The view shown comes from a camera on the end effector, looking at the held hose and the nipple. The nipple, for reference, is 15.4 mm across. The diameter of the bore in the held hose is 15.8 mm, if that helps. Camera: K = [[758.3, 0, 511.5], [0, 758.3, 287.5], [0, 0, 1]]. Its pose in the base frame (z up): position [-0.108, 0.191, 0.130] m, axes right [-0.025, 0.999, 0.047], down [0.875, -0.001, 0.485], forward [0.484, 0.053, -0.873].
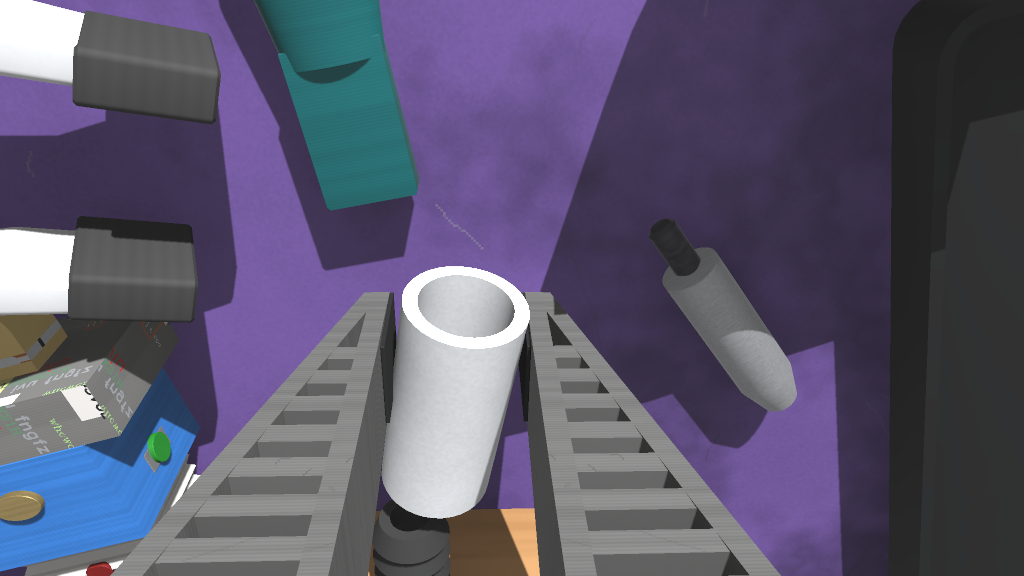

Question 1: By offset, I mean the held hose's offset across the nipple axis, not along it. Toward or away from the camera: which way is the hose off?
Away from the camera
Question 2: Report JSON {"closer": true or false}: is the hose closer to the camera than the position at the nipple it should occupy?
{"closer": false}
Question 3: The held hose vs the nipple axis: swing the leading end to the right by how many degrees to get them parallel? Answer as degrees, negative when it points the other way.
+7.7
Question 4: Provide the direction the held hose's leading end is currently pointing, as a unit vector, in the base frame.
[0.98, -0.15, -0.15]
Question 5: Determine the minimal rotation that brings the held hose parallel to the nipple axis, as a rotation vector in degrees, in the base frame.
[0, -8, 8]
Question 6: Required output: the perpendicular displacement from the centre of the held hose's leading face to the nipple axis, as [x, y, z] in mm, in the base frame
[0.0, -5.0, 3.1]
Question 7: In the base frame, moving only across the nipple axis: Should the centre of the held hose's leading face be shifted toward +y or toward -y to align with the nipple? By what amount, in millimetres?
-y, 5.0 mm
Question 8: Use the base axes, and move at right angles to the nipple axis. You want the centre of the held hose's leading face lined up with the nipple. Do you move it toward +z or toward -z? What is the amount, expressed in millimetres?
+z, 3.1 mm
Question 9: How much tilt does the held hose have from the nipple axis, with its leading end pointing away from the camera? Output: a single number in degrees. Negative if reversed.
+9.2
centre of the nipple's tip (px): (409, 516)
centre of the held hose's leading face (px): (435, 473)
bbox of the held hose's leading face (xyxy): [381, 432, 487, 519]
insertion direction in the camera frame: [-0.02, 0.87, 0.48]
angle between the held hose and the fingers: 83.1°
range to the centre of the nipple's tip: 15.5 cm
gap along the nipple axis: 8.0 mm
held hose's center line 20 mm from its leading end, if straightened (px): (432, 389)
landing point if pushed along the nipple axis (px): (436, 504)
